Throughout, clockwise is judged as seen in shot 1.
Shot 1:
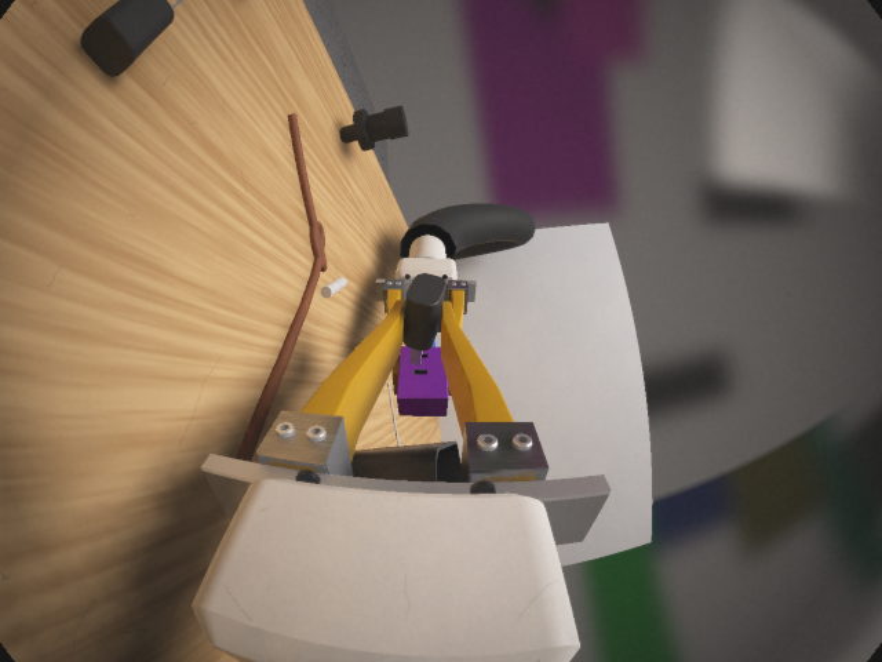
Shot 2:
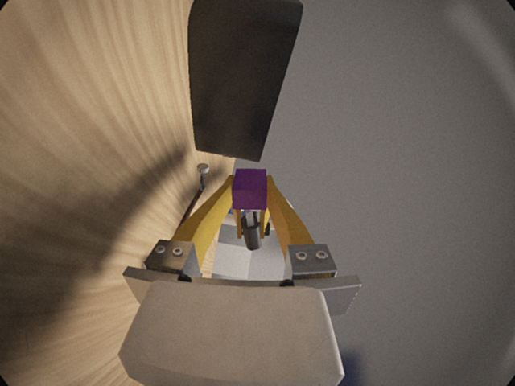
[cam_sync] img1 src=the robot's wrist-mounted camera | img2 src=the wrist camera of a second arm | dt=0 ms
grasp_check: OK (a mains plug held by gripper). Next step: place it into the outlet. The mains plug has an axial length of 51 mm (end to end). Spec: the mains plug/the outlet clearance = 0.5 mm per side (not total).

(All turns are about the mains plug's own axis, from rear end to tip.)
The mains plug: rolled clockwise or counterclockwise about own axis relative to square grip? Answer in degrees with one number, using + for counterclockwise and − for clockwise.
-14
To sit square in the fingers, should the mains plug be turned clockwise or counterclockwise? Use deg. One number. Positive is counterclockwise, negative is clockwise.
14
